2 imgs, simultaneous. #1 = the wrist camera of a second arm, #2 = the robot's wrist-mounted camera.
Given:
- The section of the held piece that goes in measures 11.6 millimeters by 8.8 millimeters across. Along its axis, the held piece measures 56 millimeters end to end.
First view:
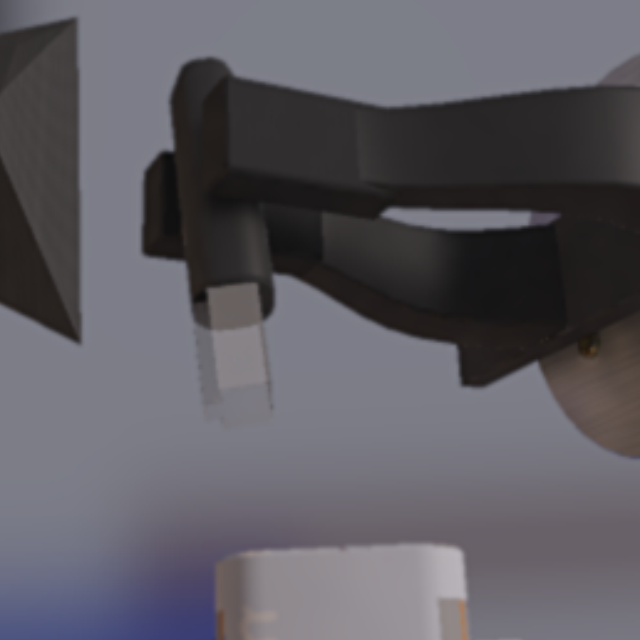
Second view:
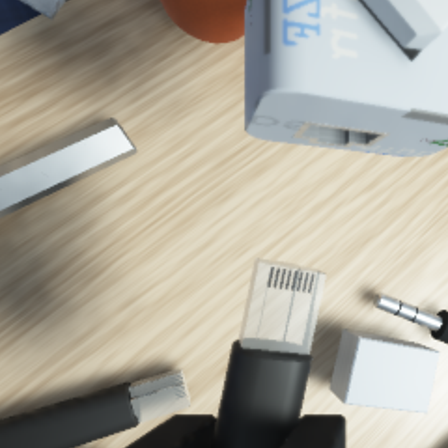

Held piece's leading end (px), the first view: [246, 407]
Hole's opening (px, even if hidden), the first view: [307, 579]
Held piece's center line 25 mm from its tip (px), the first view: [225, 244]
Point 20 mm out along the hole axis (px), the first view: [301, 407]
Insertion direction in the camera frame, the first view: [0.05, 0.88, -0.47]
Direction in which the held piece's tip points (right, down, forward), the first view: [0.16, 0.78, -0.61]
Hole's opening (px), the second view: [340, 135]
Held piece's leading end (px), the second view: [290, 265]
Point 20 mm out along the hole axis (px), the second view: [340, 252]
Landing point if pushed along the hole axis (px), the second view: [290, 140]
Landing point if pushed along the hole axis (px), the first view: [249, 590]
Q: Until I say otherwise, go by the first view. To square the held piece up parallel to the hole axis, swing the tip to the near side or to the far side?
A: Far side
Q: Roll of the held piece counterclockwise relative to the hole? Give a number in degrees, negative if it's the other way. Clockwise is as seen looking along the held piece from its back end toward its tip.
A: 2
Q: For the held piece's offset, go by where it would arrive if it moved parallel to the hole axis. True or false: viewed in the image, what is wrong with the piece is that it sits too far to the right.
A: False
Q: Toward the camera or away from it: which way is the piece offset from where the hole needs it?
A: Away
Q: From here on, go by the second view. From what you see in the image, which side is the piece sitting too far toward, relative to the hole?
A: The left
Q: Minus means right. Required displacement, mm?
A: -9 mm
